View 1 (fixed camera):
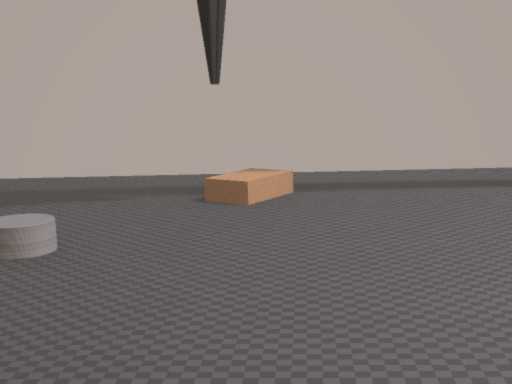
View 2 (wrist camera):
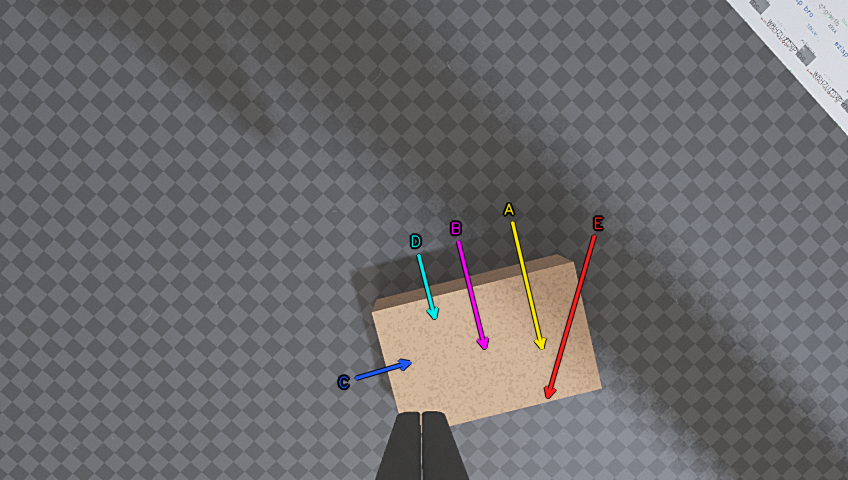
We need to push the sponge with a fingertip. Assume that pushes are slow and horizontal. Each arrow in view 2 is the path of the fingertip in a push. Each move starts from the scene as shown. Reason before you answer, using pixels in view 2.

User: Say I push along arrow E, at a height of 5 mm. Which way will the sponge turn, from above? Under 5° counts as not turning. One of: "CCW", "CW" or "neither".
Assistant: Center of mass: (484, 341)
Path: (594, 236) to (547, 396)
Looking along the push, its line passes 43 mm left of the center of mass.
Pushing on the left turns it clockwise.
Answer: CW

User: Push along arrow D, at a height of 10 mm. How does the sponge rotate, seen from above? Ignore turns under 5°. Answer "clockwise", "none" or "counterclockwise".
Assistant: Center of mass: (484, 341)
Path: (418, 255) to (434, 317)
Looking along the push, its line passes 22 mm right of the center of mass.
Pushing on the right turns it counterclockwise.
Answer: counterclockwise
